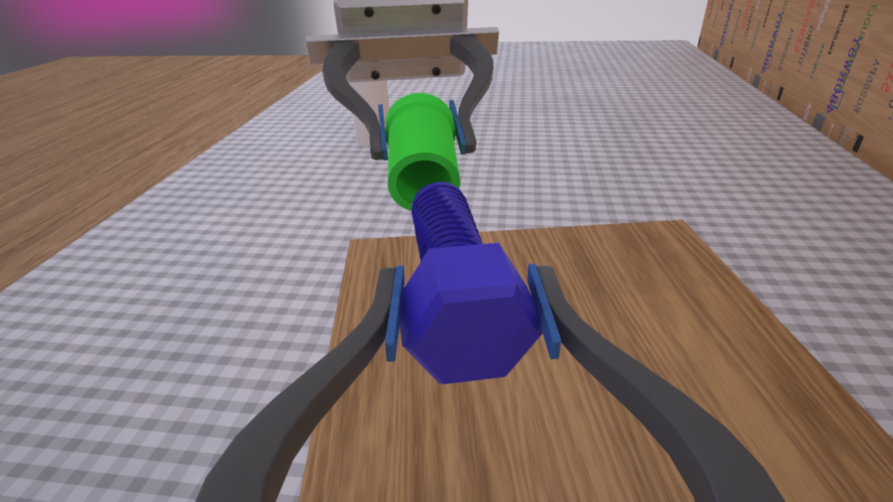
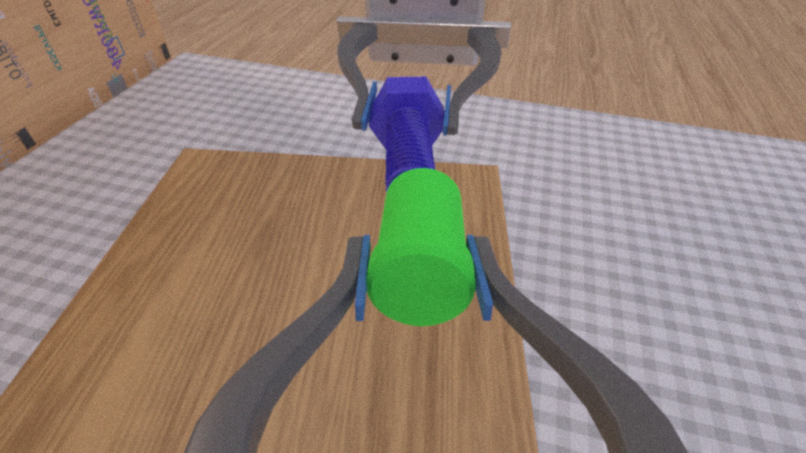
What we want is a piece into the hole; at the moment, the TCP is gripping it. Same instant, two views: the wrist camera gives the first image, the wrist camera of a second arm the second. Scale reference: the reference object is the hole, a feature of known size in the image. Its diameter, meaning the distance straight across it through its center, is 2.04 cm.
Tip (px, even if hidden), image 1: (438, 206)
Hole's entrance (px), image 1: (424, 184)
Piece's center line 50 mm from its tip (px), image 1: (464, 297)
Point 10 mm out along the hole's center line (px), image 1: (425, 200)
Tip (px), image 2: (411, 189)
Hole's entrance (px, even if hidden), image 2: (423, 201)
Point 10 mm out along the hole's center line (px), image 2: (423, 187)
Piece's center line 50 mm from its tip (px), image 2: (407, 123)
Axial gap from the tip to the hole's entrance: 11.3 mm
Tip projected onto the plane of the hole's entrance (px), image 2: (410, 205)
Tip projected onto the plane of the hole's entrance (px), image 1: (436, 187)
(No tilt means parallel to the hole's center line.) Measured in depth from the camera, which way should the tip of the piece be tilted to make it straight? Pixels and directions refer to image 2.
Toward the camera
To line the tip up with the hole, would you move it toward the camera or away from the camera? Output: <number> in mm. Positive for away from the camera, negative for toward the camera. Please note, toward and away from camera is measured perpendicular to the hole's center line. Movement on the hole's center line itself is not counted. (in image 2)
-1.8
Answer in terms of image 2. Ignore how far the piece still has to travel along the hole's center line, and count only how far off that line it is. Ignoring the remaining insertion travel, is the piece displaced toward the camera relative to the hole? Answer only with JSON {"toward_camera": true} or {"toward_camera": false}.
{"toward_camera": false}
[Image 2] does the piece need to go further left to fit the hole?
no
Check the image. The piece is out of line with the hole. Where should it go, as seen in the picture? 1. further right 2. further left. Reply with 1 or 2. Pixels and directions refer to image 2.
1
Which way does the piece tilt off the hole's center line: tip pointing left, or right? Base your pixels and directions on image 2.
Right
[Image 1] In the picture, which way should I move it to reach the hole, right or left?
left
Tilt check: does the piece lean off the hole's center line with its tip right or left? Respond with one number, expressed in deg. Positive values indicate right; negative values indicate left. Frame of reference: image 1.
-5
